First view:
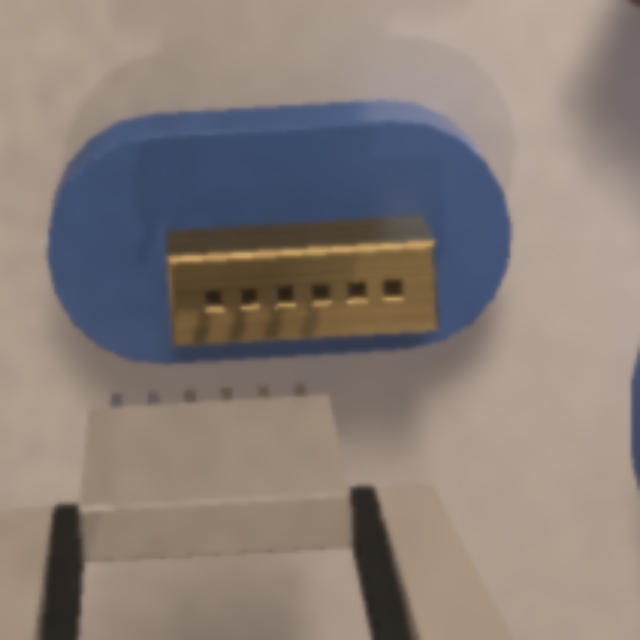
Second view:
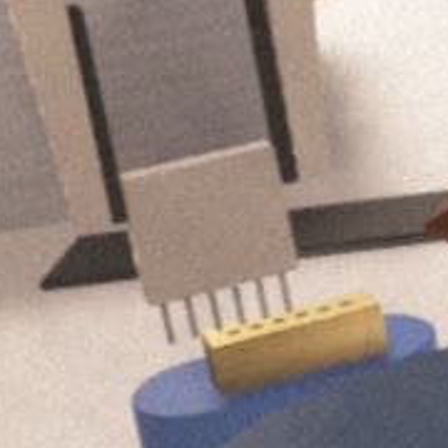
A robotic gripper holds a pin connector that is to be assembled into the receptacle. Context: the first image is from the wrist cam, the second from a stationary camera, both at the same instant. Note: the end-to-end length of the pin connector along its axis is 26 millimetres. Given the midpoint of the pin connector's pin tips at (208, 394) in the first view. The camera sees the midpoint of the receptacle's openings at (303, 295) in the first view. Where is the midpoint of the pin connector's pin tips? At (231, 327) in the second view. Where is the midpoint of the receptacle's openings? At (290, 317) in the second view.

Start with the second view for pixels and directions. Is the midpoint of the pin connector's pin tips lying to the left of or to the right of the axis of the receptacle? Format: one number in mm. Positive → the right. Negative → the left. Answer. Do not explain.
-8.7
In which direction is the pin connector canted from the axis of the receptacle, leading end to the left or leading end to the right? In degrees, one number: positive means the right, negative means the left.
0.6
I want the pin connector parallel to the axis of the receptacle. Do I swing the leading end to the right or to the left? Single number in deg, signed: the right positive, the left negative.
-0.6
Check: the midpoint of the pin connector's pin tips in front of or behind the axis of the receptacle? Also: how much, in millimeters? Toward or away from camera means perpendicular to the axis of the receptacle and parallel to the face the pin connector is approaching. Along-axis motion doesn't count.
8.9 mm in front
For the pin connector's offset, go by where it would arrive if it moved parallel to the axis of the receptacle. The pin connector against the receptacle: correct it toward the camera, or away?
away
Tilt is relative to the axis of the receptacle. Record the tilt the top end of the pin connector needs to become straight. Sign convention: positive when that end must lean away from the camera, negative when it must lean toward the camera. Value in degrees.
-1.8°
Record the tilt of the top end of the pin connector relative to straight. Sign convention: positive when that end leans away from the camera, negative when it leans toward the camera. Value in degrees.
1.8°
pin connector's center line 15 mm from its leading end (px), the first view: (212, 467)
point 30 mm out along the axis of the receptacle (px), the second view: (253, 128)
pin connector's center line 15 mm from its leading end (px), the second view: (210, 230)
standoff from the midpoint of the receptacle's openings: 3.5 mm
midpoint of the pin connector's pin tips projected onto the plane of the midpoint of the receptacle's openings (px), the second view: (236, 349)
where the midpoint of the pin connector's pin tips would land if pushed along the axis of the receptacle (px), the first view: (207, 378)
